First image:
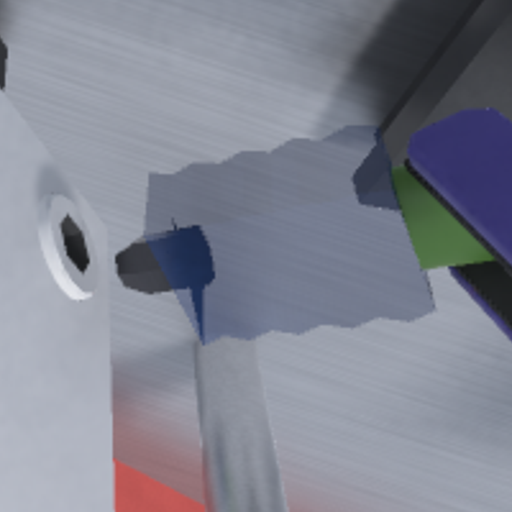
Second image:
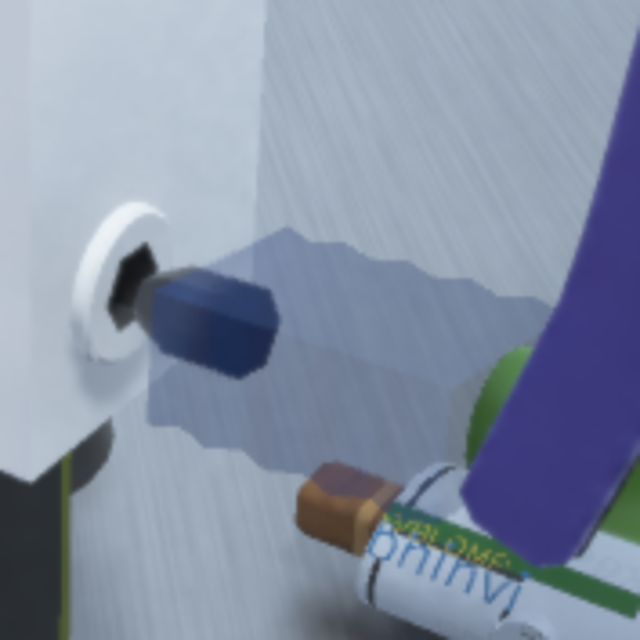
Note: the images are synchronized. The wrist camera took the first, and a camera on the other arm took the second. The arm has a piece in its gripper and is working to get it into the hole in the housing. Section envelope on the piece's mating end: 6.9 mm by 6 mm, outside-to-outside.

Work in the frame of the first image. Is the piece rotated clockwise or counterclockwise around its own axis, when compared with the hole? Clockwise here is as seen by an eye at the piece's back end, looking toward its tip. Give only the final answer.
Clockwise

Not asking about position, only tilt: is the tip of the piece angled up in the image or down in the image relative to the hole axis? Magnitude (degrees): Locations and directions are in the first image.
Up, 4.4°

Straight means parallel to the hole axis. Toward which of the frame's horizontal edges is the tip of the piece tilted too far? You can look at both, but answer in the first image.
Toward the top edge

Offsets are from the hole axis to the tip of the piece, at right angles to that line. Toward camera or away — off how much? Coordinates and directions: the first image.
1.5 mm away from the camera.

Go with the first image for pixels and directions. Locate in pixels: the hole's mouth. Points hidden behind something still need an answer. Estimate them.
[75, 243]

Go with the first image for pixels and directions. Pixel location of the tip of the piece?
[122, 268]

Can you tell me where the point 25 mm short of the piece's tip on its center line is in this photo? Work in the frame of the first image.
[374, 224]

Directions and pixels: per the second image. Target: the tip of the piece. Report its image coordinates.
[149, 299]

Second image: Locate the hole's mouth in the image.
[132, 287]

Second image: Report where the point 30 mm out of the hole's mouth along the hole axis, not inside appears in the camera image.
[512, 420]

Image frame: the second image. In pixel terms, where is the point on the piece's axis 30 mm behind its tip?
[538, 428]

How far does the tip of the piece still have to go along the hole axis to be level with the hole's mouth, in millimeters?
3.8 mm

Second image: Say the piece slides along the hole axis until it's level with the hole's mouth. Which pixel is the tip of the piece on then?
[105, 284]

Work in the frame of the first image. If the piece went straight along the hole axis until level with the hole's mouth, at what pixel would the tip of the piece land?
[90, 276]
